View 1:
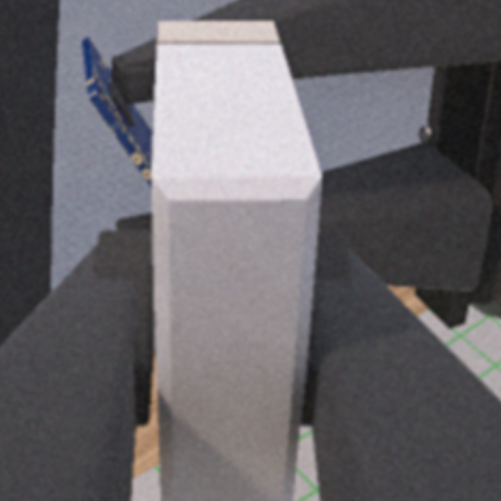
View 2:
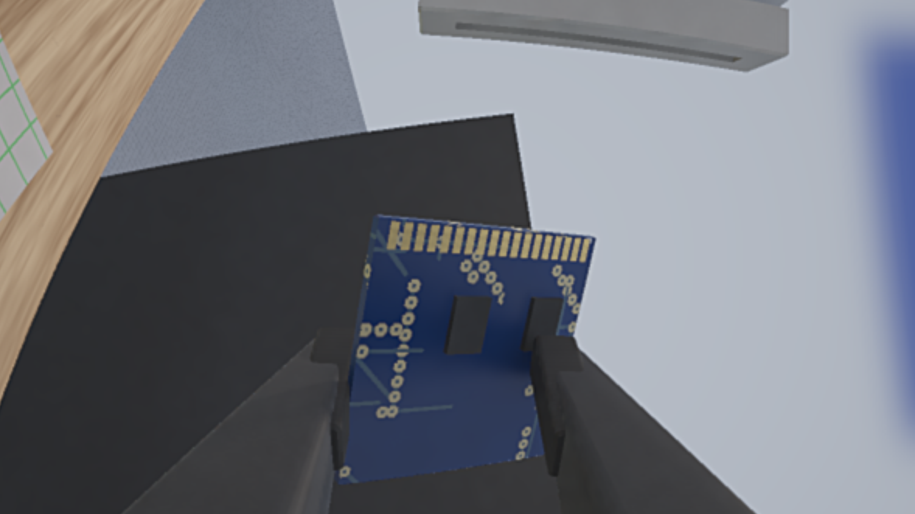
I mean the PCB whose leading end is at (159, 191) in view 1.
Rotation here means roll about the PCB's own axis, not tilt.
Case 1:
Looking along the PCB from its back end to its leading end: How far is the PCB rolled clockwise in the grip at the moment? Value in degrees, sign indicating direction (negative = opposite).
31.1
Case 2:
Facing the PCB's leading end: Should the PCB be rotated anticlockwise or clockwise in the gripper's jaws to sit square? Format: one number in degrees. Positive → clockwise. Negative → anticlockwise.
31.1
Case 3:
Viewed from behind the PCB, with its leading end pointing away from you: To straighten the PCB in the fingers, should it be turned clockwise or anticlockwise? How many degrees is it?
anticlockwise, 31.1°
